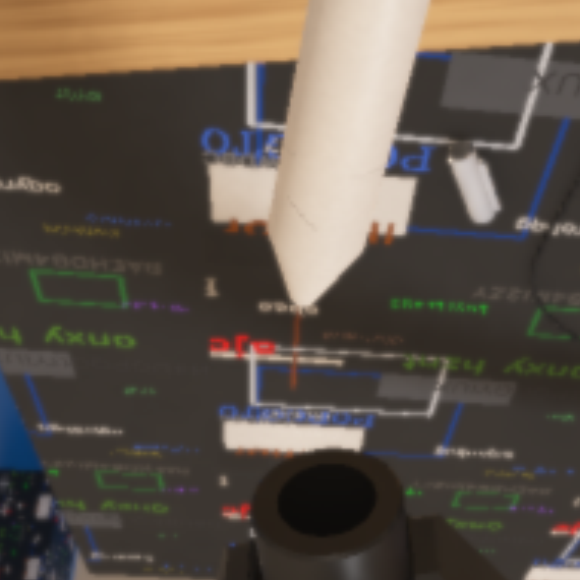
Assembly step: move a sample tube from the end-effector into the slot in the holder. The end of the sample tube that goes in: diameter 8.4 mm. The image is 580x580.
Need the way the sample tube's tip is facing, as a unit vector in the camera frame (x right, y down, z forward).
[-0.22, 0.70, 0.68]
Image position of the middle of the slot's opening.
[326, 498]
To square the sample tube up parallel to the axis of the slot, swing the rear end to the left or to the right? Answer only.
left
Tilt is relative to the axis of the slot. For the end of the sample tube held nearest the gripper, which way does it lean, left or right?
right
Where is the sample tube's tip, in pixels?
[302, 298]
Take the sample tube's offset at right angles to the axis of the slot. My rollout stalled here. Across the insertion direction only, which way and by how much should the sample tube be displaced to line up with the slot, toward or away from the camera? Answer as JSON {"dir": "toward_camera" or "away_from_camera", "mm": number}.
{"dir": "toward_camera", "mm": 2.5}
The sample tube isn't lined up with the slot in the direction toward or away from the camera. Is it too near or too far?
Too far
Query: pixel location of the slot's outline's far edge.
[322, 464]
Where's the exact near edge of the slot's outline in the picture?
[331, 536]
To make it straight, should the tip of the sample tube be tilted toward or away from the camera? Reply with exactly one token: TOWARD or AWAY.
TOWARD
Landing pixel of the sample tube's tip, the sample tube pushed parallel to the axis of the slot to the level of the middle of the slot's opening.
[326, 481]
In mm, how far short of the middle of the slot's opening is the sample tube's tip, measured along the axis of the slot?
23.2 mm
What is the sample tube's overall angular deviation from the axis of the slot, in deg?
16.8
